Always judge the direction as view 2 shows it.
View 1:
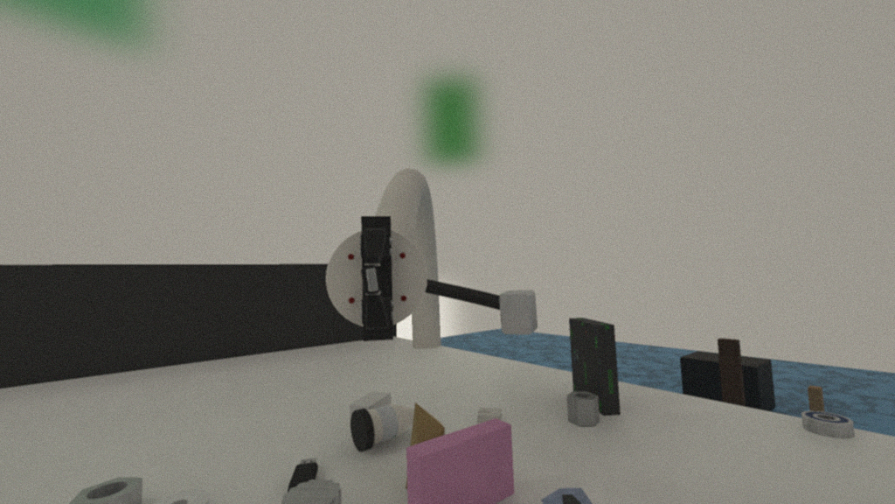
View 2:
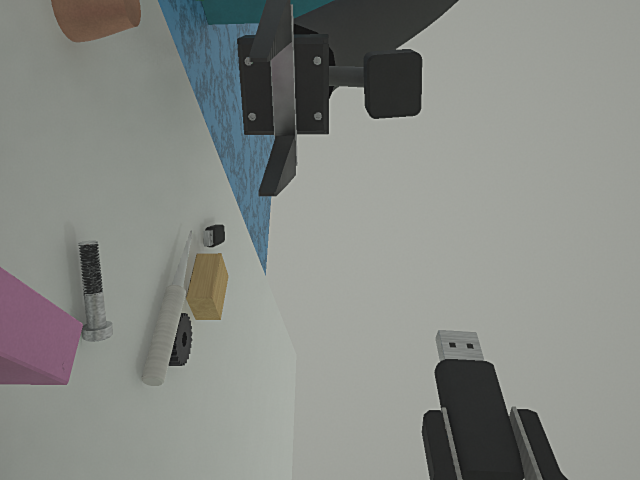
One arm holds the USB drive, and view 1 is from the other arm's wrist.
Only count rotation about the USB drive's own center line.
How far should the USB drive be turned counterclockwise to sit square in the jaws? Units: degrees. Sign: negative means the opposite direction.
7.0
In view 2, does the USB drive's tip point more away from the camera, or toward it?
Away
